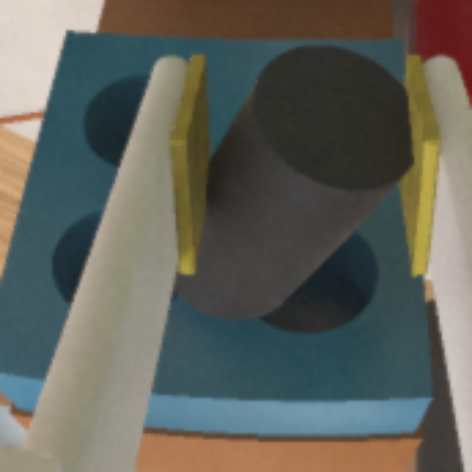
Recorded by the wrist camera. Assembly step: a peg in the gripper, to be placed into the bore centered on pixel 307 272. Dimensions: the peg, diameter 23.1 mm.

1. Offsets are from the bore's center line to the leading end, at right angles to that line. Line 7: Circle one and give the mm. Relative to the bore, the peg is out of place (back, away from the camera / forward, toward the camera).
Back, away from the camera, 2 mm
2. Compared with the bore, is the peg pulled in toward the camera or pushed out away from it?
Pushed out
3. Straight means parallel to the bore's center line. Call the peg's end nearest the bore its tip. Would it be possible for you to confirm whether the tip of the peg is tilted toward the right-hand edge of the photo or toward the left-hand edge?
It is tilted toward the left-hand edge.
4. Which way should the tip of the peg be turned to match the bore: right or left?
Right
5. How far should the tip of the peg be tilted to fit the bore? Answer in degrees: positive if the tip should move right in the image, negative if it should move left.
+20°
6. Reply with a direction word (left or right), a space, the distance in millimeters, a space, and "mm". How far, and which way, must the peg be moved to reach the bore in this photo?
right 13 mm
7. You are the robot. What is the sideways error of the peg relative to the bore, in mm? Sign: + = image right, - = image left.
-13 mm
